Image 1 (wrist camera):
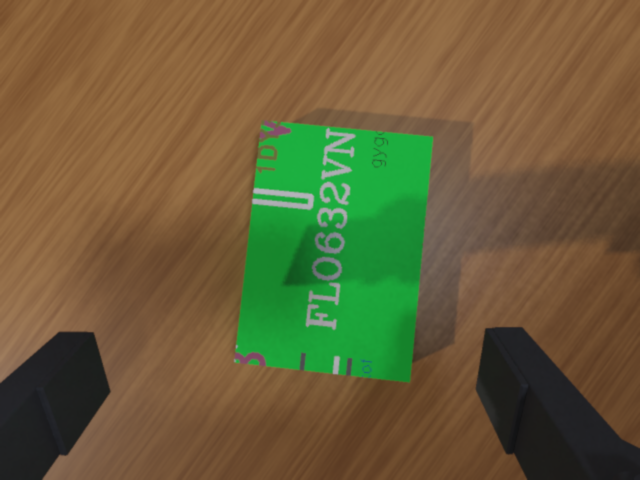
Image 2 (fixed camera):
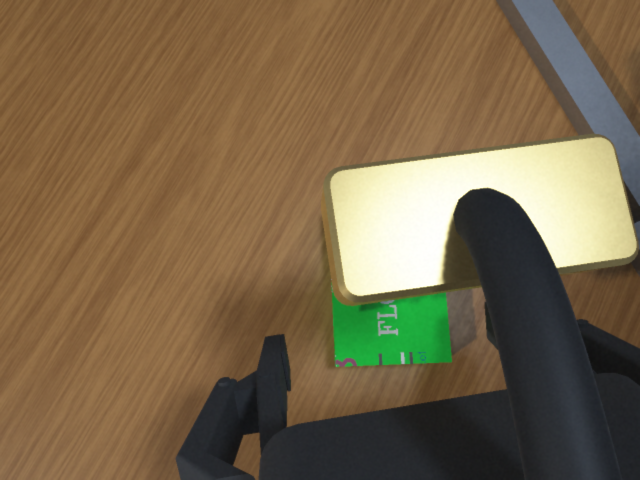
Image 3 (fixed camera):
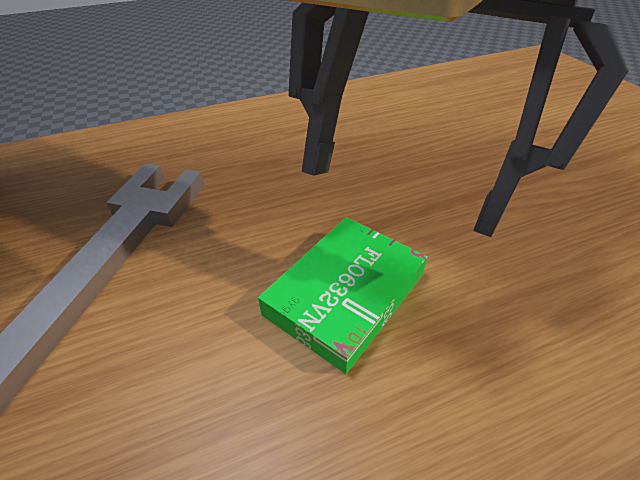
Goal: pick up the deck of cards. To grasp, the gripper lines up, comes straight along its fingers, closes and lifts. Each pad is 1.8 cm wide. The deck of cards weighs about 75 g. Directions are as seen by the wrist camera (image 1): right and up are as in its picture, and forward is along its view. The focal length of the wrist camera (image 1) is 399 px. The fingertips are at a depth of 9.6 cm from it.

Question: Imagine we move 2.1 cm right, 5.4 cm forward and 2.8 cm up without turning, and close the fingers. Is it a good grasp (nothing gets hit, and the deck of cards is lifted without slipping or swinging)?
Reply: Yes

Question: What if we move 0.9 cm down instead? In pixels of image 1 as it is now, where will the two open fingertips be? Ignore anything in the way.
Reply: [105, 399] and [481, 397]

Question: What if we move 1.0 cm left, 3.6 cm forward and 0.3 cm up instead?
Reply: [132, 319] and [405, 316]

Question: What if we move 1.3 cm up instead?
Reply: [103, 310] and [479, 306]
